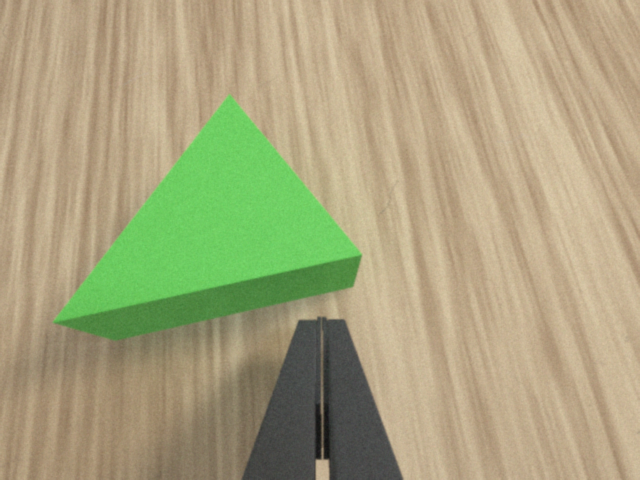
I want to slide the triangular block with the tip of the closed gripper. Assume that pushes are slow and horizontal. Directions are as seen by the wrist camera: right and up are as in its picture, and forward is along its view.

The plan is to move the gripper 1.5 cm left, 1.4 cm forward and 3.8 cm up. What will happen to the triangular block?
It slides, and turns counterclockwise by about 40° (seen from above).
